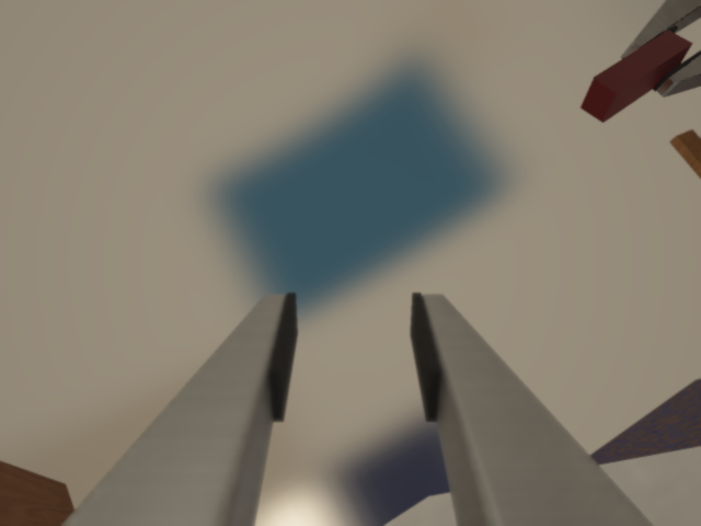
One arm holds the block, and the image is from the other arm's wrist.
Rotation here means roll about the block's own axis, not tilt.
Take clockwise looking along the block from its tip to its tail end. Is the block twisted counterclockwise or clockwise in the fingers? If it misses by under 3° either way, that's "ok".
Counterclockwise

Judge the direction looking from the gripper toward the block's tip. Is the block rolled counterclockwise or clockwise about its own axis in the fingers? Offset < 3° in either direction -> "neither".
Clockwise

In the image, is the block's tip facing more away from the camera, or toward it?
Toward

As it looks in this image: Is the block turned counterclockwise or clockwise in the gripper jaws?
Counterclockwise
